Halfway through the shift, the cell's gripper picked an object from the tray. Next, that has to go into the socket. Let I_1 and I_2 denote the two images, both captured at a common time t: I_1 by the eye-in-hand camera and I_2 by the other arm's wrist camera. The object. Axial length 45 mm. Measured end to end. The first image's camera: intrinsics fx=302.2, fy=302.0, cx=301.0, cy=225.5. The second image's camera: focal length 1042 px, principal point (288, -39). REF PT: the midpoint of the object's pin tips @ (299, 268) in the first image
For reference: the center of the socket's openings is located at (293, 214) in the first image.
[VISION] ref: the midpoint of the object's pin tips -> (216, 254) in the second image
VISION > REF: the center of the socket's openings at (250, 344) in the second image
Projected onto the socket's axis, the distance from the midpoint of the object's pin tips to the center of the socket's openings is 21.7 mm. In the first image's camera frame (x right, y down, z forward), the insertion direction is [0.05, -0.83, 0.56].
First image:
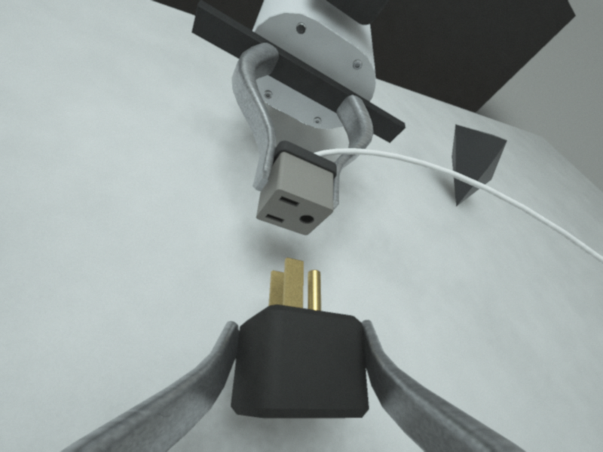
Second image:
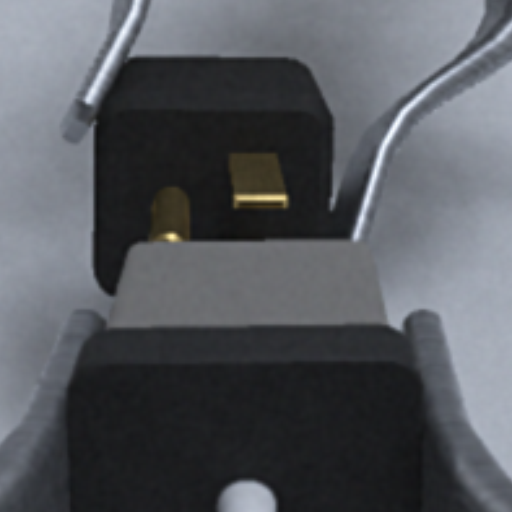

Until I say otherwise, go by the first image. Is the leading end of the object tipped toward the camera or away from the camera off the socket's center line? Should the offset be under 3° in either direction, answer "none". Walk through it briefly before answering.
Leading end at (299, 268)
30 mm back along its center line: (298, 359)
If it were straight, that would be at (294, 358)
The difference has a component of 1.2 px away from the camera
At about 0.64 px/mm, that's 1.2 / 0.64 = 1.9 mm
Its back end leans asin(1.9 / 30) = 4° that way, so its leading end points toward the camera
Answer: toward
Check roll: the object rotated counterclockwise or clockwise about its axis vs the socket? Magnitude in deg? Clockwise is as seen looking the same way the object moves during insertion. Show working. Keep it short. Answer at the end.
Across its leading end, its midline runs from (278, 264) to (319, 272)
Matched to the socket, that would run from (278, 263) to (319, 272)
So it's rolled about 2° counterclockwise
Answer: counterclockwise, 2°
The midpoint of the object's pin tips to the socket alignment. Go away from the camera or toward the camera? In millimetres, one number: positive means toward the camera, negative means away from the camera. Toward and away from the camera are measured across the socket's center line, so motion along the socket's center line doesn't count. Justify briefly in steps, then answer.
The first image: leading end at (299, 268), socket at (293, 214)
The second image: leading end at (216, 254), socket at (250, 344)
Let g be the gap along the axis, d the offset away from the first image's camera, and s the offset to the right in the first image
s ≈ 3.7 mm
In the first image it looks 19.0 mm out along the axis: 0.81 g + 0.59 d - 0.01 s = 19.0
In the second image it looks 10.1 mm out along the axis: 0.49 g - 0.8 d + 0.35 s = 10.1
Solving: g = 21.8 mm, d = 2.3 mm
Answer: 2.3
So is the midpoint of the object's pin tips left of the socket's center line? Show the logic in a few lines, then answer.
Leading end at (299, 268), socket at (293, 214)
Gap along the axis ≈ 21.7 mm
Pushed straight in, it lands at (302, 218)
Its miss has a component of 9.5 px right
Scale that way ≈ 2.54 px/mm
Offset = 9.5 / 2.54 = 3.7 mm
Answer: no
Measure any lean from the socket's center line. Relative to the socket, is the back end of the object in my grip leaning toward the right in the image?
Yes
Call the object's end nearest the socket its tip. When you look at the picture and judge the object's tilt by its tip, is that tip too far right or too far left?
The tip is too far left.
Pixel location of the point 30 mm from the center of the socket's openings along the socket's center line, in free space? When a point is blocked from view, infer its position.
(287, 286)
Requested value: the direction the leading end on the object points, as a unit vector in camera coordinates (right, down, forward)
[0.02, -0.86, 0.50]
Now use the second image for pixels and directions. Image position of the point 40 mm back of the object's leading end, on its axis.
(211, 153)
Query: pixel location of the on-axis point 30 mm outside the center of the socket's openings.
(254, 221)
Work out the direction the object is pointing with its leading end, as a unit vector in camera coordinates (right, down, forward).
[0.09, 0.12, -0.99]
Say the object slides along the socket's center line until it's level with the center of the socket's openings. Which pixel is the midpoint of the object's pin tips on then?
(206, 350)
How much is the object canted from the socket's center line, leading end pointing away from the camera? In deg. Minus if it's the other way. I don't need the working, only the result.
-3
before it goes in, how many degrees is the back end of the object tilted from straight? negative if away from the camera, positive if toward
-3°
